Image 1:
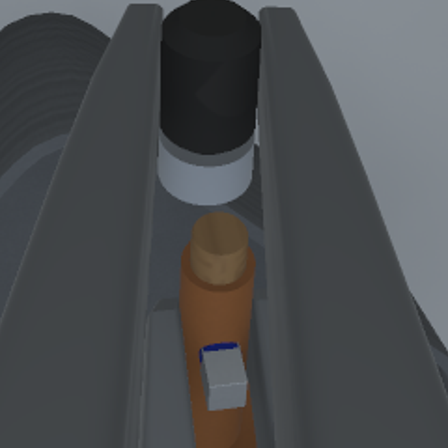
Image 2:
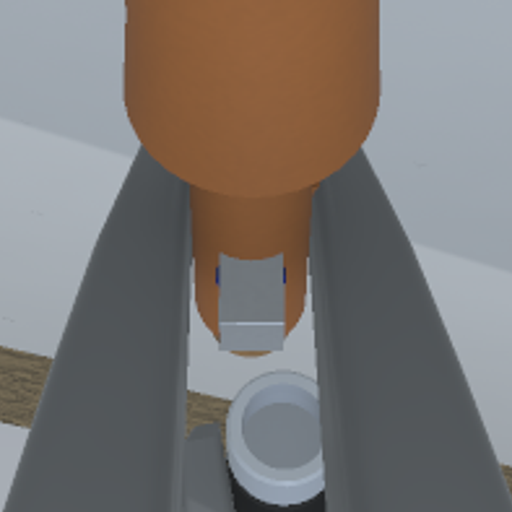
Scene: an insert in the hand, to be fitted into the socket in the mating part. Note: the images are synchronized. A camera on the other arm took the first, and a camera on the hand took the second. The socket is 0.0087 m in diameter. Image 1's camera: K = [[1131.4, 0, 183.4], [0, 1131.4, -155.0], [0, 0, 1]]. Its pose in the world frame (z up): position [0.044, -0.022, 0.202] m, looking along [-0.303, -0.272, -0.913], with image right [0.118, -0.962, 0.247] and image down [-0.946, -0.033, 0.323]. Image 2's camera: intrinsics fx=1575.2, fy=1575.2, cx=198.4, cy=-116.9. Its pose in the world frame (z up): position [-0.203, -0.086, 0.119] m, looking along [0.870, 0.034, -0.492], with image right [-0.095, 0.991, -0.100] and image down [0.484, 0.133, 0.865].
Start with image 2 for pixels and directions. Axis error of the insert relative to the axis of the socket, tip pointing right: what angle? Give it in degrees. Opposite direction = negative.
+0.3

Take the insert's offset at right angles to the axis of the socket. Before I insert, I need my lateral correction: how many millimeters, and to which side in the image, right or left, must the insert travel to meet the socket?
3.8 mm, right

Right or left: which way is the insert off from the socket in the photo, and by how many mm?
Left, 3.8 mm
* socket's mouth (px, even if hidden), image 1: (204,173)
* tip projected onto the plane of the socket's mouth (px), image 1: (225,144)

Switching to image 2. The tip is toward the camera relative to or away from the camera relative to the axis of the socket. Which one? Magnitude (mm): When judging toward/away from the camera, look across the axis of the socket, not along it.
away, 4.6 mm

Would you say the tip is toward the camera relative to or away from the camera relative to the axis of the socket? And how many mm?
away, 4.6 mm
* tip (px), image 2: (250,319)
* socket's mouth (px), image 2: (284,425)

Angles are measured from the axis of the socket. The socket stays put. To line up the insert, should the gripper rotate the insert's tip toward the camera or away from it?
Rotate the tip 2.3° away from the camera.
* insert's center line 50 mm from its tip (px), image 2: (251,17)
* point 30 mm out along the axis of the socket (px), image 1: (196,338)

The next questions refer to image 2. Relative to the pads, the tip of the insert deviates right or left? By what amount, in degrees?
right, 0.5°
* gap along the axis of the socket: 15.7 mm
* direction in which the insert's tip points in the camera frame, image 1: [0.03, -0.87, -0.49]
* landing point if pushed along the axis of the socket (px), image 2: (249,379)
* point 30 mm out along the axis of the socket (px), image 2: (292,308)
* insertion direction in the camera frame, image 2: [0.02, 0.61, 0.79]
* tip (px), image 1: (220,233)
